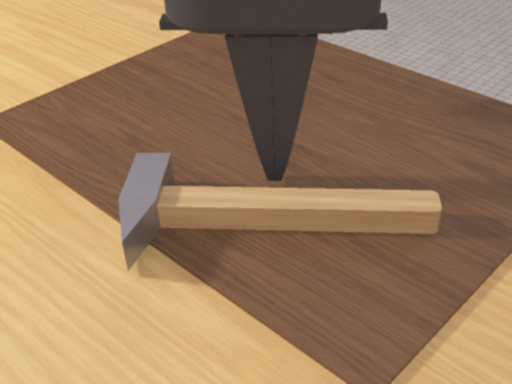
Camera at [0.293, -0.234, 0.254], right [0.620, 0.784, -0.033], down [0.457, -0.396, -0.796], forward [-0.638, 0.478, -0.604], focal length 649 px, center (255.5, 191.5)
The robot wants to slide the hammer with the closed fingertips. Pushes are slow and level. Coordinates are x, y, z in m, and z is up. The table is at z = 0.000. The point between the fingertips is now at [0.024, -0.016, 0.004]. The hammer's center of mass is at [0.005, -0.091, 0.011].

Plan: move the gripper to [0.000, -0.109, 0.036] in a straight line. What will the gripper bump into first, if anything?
Nothing
